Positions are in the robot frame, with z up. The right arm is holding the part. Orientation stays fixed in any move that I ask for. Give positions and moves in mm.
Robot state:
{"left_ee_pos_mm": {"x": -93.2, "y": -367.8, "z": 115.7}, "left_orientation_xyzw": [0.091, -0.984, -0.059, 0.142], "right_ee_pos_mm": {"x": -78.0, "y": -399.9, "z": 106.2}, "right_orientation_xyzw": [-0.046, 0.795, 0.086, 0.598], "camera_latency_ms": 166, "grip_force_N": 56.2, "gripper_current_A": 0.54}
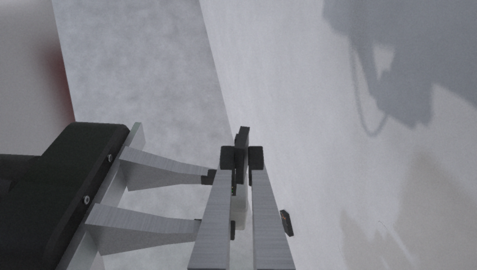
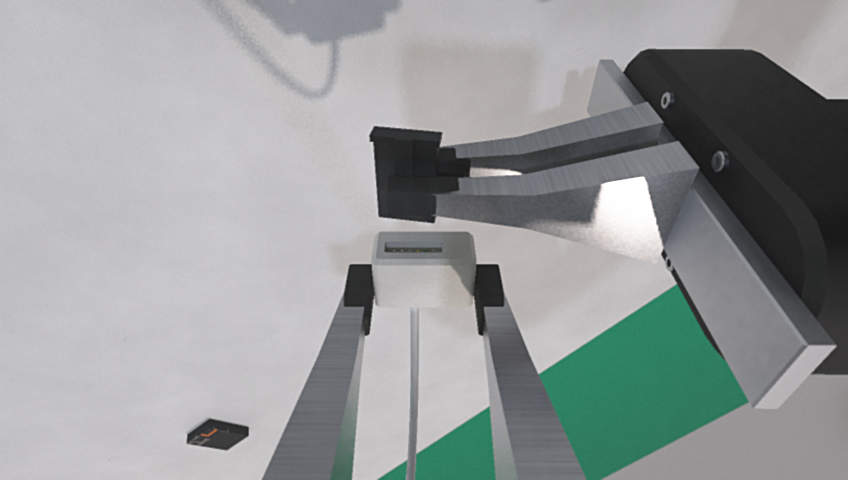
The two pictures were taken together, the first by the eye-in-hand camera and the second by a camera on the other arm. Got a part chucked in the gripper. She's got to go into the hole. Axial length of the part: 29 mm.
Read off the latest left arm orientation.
[0.091, -0.984, -0.059, 0.142]

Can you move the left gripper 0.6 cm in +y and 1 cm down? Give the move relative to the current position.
{"x": 0.0, "y": 6.0, "z": -10.0}
